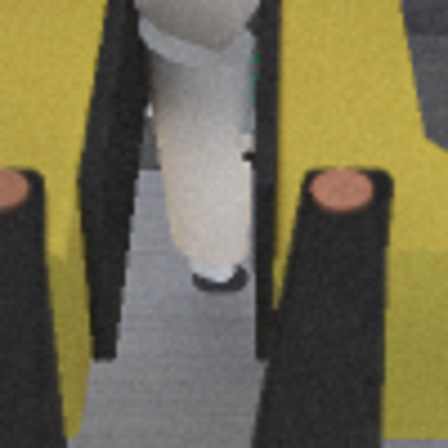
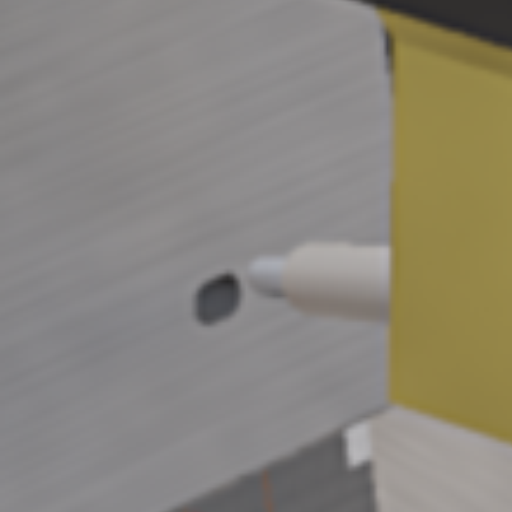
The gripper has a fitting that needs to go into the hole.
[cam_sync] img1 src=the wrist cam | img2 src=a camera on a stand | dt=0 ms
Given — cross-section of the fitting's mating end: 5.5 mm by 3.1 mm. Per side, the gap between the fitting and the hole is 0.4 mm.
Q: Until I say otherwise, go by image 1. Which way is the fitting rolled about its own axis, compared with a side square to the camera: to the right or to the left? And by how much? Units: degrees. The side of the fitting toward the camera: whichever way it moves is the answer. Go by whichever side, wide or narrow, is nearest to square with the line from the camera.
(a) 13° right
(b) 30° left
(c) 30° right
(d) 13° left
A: b

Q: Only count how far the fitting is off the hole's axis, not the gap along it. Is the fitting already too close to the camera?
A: Yes

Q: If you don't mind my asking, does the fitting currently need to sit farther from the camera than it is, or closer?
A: farther

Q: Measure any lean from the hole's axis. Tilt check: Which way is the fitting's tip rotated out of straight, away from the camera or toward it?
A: The tip is rotated 2° away from the camera.

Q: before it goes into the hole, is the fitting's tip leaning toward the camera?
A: no

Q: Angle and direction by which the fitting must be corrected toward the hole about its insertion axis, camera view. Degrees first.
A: 25° counterclockwise

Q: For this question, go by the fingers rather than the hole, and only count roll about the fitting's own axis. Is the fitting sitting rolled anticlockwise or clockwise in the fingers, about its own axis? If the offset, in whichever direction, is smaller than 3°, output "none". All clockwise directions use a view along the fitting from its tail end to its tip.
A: clockwise

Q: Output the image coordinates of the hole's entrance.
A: (220, 278)

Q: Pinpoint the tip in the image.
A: (212, 268)

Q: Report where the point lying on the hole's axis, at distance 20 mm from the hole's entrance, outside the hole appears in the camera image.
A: (213, 165)

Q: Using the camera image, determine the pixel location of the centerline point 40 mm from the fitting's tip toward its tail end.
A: (194, 24)

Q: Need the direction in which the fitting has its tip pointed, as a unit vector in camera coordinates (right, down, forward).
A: [0.00, 0.69, 0.72]

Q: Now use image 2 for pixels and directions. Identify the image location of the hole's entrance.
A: (217, 299)

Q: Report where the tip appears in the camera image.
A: (265, 277)

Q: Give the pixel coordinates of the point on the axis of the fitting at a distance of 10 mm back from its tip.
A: (360, 283)

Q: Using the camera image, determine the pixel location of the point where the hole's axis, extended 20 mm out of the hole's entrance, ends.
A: (409, 318)

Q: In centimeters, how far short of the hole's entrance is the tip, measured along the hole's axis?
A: 0.48 cm

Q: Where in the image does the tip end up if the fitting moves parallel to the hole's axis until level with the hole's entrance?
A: (219, 273)

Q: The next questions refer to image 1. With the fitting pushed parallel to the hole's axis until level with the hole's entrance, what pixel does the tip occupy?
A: (214, 294)
